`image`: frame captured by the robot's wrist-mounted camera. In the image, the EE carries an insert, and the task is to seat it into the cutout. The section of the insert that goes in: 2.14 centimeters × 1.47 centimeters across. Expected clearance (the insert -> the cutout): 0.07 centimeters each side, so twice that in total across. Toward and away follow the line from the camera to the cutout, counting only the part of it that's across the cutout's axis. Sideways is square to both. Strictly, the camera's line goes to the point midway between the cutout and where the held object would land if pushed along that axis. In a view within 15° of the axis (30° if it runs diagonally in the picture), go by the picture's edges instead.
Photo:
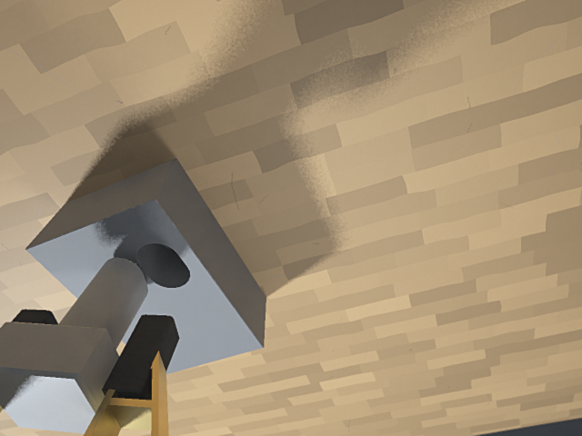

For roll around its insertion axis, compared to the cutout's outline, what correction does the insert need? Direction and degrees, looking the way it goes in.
Counterclockwise 20.5°
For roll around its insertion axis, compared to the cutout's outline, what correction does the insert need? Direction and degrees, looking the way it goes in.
Counterclockwise 20.5°
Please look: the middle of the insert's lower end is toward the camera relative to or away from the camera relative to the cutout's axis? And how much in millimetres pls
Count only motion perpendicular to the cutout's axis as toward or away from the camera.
8.8 mm away
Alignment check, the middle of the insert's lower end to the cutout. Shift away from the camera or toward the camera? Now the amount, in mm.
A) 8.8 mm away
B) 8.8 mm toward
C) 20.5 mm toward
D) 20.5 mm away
B
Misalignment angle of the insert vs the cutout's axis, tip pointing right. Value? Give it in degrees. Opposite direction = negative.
6.1
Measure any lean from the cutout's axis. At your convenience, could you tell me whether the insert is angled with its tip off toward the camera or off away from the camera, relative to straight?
Toward
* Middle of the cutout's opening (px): [163, 266]
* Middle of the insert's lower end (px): [127, 278]
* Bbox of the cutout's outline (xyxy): [136, 243, 190, 288]
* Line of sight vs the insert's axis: 51.8°
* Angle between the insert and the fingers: 1.6°
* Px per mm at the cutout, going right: 2.8
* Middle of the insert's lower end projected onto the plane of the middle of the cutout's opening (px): [130, 272]
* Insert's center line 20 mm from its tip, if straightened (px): [106, 320]
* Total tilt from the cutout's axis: 7.0°
